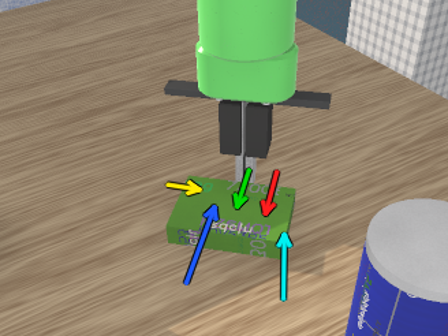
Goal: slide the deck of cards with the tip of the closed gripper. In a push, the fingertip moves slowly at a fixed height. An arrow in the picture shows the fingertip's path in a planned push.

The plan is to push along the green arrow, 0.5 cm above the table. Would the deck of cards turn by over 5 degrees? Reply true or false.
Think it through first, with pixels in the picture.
The push goes from (249, 169) to (237, 206).
In the picture, it goes mostly down.
The center of mass is at (233, 215).
The push's line passes through the center of mass.
Pushing down, through the center of mass, slides it with almost no turn.
Answer: false
